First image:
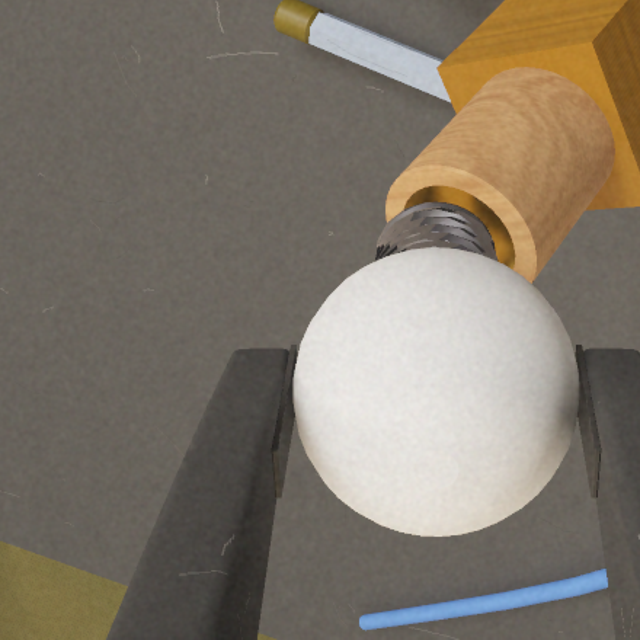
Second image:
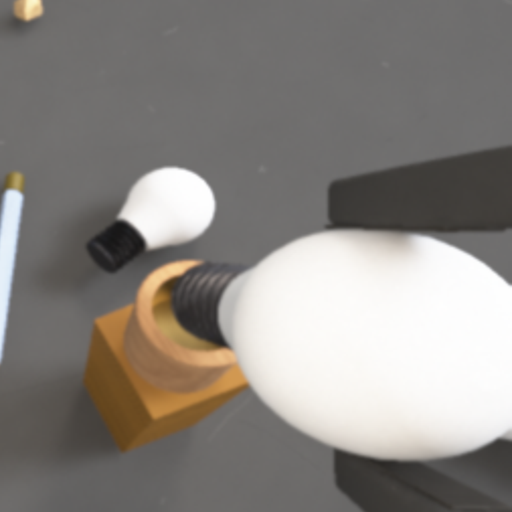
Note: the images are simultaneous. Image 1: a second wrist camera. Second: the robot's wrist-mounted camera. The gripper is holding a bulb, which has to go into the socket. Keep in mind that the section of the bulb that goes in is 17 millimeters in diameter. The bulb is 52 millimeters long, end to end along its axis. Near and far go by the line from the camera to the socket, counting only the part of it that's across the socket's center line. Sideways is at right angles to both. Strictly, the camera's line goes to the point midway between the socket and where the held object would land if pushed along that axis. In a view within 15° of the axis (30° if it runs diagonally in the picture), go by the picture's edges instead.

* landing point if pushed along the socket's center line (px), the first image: (455, 232)
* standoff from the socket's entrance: 5.6 mm
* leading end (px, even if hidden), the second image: (208, 300)
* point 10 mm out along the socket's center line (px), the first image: (423, 281)
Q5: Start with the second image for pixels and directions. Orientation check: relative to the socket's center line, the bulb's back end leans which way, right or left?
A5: right
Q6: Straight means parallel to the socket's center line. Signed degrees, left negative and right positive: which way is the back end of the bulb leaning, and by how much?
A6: +13°
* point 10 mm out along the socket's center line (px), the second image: (208, 294)
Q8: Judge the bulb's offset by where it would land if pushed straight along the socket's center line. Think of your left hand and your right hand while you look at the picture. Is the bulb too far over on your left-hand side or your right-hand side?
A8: It's too far over on the right-hand side.
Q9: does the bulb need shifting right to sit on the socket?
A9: no
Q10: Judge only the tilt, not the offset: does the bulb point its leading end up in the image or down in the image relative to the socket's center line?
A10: up
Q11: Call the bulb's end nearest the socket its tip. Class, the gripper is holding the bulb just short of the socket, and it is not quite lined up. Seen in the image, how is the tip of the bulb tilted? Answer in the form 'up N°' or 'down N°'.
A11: up 30°
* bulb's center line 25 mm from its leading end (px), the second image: (301, 323)
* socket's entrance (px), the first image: (457, 239)
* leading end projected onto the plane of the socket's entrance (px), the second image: (202, 309)
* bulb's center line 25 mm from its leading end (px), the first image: (436, 341)
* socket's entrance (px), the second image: (197, 310)
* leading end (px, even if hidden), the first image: (436, 255)
